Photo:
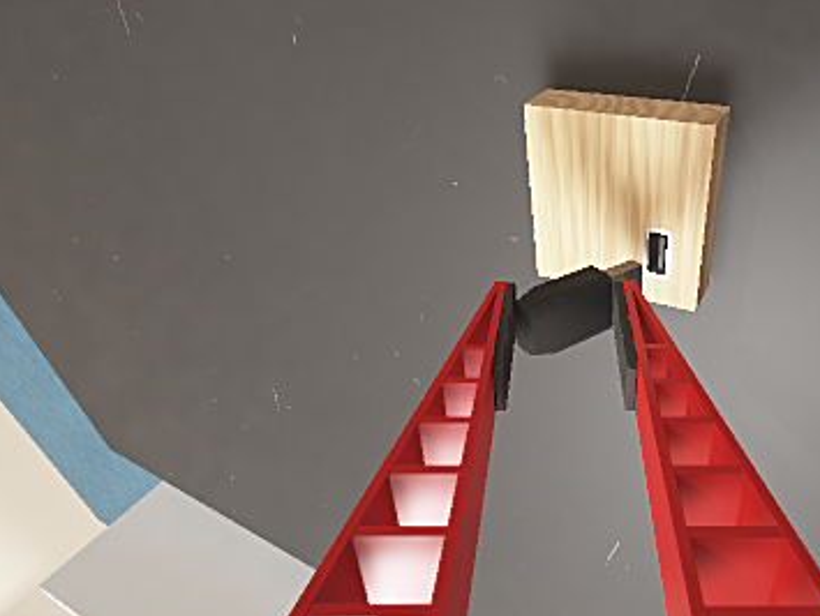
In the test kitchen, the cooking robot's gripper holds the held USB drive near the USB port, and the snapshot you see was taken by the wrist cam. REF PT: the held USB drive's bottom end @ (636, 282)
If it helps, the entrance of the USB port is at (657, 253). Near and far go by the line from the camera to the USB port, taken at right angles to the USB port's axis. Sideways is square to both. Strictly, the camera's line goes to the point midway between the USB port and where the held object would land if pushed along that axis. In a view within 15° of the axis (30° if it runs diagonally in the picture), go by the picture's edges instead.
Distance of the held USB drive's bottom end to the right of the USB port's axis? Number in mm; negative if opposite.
-0.4
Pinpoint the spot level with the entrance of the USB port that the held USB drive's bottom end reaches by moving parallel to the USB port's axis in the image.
(646, 267)
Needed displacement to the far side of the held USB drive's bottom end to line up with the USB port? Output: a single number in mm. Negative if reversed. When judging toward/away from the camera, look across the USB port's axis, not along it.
-5.5
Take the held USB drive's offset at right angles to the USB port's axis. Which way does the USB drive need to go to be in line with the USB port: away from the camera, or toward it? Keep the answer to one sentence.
It needs to go toward the camera.
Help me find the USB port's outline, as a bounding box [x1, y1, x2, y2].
[647, 231, 668, 275]
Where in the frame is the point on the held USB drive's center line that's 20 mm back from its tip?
(575, 307)
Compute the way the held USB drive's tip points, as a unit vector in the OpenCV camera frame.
[0.81, -0.33, 0.49]
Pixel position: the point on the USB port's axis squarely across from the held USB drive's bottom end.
(647, 268)
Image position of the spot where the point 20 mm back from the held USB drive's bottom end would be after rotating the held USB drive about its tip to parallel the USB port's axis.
(607, 326)
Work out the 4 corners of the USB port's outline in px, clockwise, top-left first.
(648, 231), (668, 234), (665, 275), (647, 271)
